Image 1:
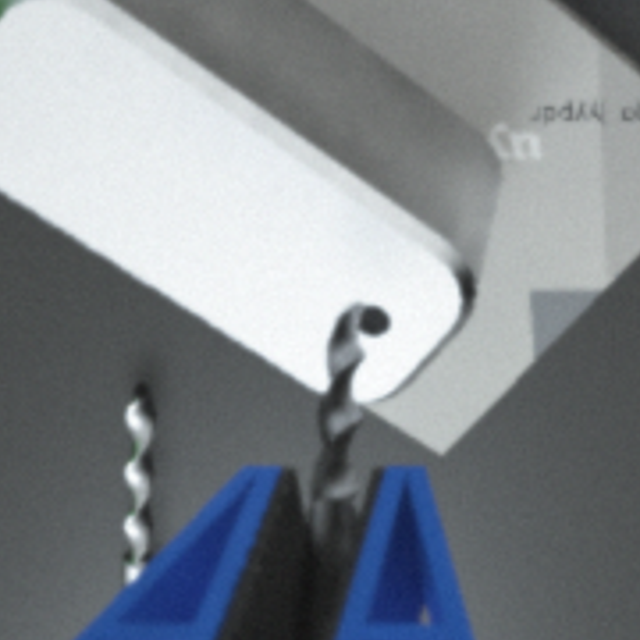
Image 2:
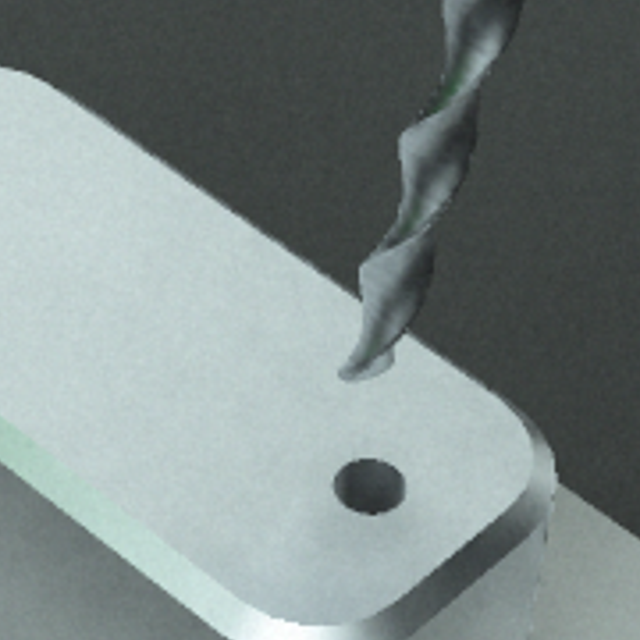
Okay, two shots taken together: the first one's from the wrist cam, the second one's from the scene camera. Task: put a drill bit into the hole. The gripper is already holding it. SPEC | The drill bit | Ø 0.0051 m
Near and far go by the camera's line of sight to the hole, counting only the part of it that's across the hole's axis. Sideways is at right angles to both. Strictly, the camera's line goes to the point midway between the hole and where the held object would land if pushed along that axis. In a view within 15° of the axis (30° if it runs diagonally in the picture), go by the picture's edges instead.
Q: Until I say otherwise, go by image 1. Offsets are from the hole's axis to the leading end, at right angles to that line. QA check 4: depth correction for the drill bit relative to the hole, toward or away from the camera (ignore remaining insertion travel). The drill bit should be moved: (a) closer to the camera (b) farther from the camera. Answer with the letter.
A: b
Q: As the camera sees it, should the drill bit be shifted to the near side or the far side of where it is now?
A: the far side
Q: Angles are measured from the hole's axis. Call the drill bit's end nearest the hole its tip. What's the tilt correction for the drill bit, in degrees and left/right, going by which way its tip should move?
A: 8° right
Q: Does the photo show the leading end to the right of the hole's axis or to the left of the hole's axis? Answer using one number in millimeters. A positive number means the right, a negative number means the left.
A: -2.9
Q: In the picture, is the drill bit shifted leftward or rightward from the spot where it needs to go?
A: It's shifted leftward.
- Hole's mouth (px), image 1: [371, 320]
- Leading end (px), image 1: [349, 313]
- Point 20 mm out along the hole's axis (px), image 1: [342, 409]
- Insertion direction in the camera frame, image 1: [0.00, -0.59, 0.81]
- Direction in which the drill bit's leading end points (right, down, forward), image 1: [-0.14, -0.60, 0.79]
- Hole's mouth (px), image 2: [370, 486]
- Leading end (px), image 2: [366, 366]
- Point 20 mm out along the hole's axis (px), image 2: [391, 290]
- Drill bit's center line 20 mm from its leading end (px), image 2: [429, 169]
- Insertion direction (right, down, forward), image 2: [-0.11, 0.72, 0.69]
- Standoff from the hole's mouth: 6.8 mm
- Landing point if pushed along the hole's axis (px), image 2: [359, 430]
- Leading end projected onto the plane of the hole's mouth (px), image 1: [359, 285]
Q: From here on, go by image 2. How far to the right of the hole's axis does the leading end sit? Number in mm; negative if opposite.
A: -1.2
